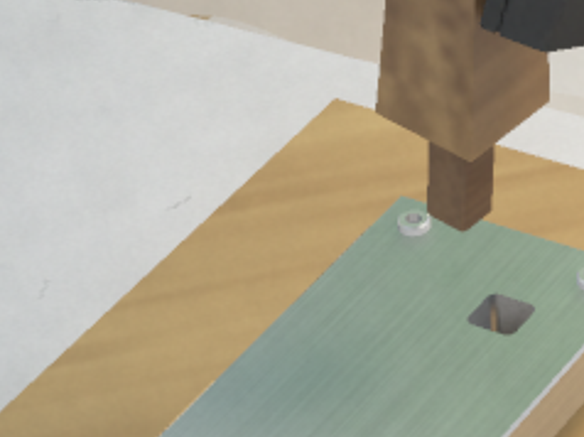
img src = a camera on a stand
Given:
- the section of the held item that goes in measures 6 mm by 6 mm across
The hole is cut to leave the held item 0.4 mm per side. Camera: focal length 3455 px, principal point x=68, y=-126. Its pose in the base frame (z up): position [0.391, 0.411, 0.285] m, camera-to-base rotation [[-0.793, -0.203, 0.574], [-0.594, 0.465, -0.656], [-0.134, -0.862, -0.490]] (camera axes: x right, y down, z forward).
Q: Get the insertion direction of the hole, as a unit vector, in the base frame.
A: [0.00, 0.00, -1.00]
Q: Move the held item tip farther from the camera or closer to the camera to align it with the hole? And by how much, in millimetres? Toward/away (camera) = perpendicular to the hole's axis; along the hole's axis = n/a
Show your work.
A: Tip at x=459, y=211, hole at x=501, y=314
Gap along the axis ≈ 20.4 mm
Pushed straight in, it lands at x=472, y=347
Its miss has a component of 30.8 px closer to the camera
Scale that way ≈ 5.01 px/mm
Offset = 30.8 / 5.01 = 6.1 mm
=> Farther, 6.1 mm
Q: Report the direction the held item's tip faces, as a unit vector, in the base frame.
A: [0.12, -0.01, -0.99]
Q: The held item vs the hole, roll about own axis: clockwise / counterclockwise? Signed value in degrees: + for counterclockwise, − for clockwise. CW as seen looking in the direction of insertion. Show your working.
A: Across its tip, its midline runs from x=439, y=201 to x=479, y=222
Matched to the hole, that would run from x=437, y=202 to x=481, y=220
So it's rolled about 7° clockwise
=> -7
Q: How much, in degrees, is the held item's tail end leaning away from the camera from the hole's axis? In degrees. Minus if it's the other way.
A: -4
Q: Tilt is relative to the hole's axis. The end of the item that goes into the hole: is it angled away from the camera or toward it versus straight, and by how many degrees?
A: Away from the camera, 4°
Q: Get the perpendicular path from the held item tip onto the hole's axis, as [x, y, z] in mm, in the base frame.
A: [0.2, -7.3, 0.0]
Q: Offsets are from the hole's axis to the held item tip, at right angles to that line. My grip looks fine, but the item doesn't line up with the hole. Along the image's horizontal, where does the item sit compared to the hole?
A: To the left of it.
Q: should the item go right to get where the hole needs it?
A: yes
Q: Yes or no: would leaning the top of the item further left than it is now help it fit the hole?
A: yes
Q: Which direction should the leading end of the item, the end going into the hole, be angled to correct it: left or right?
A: right
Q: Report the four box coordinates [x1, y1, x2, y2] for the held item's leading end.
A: [424, 189, 494, 234]
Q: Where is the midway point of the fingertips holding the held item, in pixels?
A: x=455, y=3
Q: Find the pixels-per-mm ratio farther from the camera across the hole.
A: 5.0
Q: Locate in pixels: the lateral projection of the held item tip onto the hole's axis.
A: x=489, y=179
